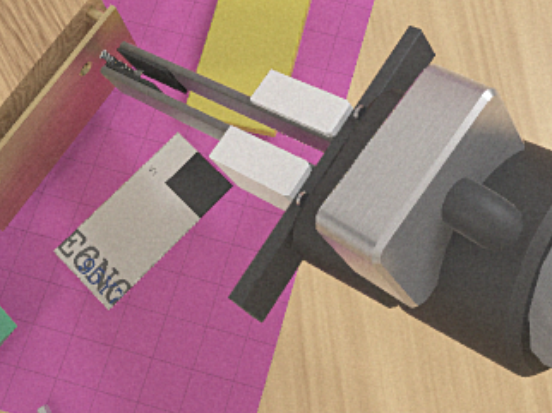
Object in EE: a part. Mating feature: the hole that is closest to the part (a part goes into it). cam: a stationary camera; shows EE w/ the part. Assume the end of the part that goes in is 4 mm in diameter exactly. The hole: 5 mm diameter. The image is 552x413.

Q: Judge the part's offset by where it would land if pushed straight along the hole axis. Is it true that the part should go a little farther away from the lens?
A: No
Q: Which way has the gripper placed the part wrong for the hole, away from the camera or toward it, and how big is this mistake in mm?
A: Away from the camera, 2.7 mm.
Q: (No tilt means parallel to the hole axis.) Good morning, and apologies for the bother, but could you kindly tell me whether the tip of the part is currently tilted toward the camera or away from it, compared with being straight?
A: Toward
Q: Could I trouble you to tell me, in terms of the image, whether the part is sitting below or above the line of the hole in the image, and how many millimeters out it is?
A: Above, 8.4 mm
